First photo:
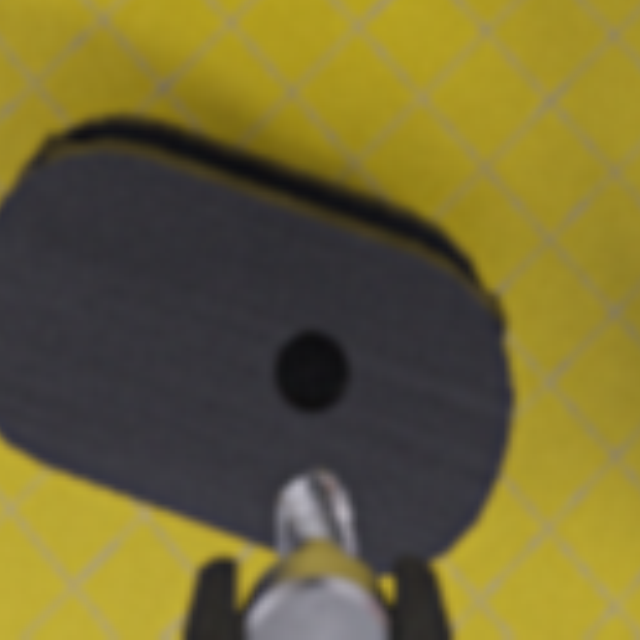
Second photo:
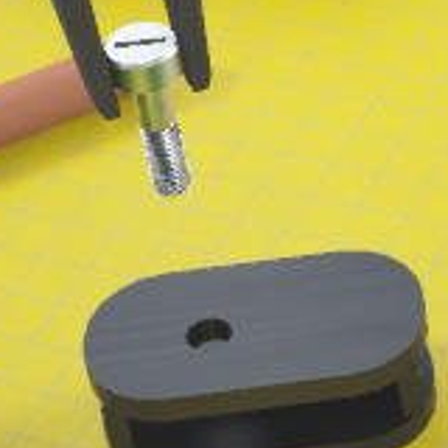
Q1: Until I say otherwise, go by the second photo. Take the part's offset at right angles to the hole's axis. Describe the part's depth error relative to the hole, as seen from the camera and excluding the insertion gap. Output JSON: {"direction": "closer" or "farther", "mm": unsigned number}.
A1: {"direction": "farther", "mm": 1}
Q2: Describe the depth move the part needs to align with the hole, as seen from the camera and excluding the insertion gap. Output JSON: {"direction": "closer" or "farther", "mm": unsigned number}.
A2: {"direction": "closer", "mm": 1}
